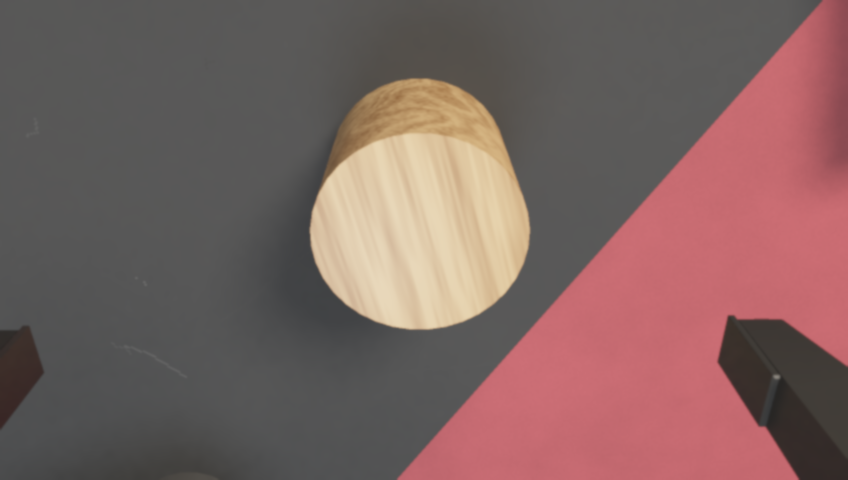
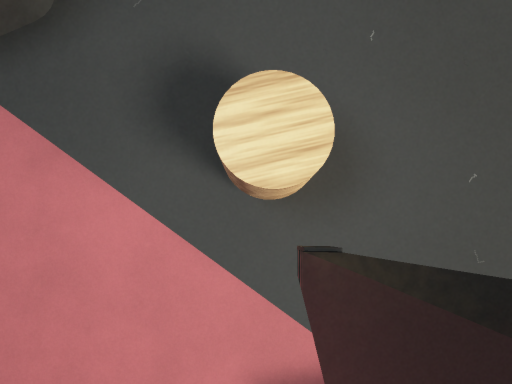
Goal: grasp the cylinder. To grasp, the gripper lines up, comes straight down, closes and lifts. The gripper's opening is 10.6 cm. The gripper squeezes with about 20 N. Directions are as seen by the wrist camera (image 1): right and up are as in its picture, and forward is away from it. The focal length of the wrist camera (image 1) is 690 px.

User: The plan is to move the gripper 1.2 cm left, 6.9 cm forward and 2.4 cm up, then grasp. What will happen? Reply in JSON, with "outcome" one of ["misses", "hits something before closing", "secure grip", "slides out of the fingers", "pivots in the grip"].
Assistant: {"outcome": "secure grip"}

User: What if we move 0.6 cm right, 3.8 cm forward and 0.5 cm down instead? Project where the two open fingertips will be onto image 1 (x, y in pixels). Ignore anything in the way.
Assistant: (166, 343) and (671, 335)

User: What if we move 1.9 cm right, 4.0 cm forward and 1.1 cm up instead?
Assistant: (233, 269) and (729, 261)
